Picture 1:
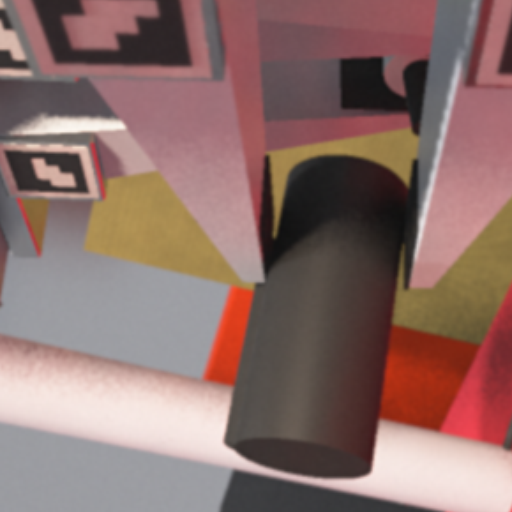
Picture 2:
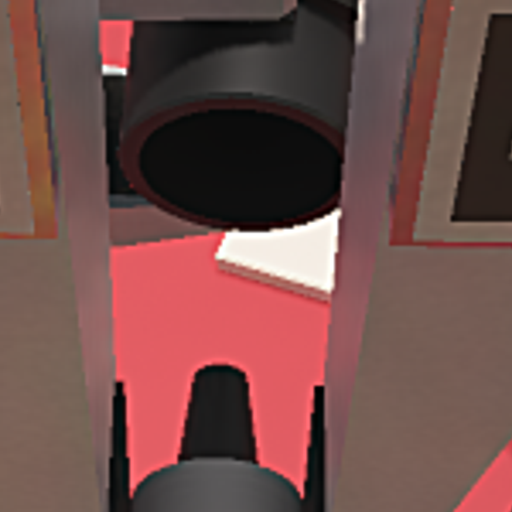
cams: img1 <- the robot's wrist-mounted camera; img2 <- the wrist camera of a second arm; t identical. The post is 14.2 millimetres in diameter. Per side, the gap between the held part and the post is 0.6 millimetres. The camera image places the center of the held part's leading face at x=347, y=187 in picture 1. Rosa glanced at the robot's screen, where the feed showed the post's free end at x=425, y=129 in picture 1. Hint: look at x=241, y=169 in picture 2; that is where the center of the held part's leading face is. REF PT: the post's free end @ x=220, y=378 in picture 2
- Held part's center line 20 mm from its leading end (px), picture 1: x=327, y=309
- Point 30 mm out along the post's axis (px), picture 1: x=428, y=304
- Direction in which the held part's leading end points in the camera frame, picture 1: [0.16, -0.90, 0.42]
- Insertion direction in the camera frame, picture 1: [0.05, -0.89, 0.46]
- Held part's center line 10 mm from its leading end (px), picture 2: x=250, y=54
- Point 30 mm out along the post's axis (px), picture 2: x=228, y=75
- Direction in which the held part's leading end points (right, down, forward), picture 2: [-0.08, 0.95, -0.30]
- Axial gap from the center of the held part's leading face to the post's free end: 10.9 mm
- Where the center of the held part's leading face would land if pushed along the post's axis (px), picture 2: x=238, y=291
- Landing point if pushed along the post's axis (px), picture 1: x=349, y=128
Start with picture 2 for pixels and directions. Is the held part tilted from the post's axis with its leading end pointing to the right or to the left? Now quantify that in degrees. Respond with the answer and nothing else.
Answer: 3° left
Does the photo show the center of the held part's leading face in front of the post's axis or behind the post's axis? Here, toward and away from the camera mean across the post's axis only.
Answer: In front
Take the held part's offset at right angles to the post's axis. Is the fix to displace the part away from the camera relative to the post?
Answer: Yes
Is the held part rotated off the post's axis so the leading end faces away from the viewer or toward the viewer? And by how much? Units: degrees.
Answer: 7° away
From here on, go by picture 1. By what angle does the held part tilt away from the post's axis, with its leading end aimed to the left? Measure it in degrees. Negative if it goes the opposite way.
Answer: -7
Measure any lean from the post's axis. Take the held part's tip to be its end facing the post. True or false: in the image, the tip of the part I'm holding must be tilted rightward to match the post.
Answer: False
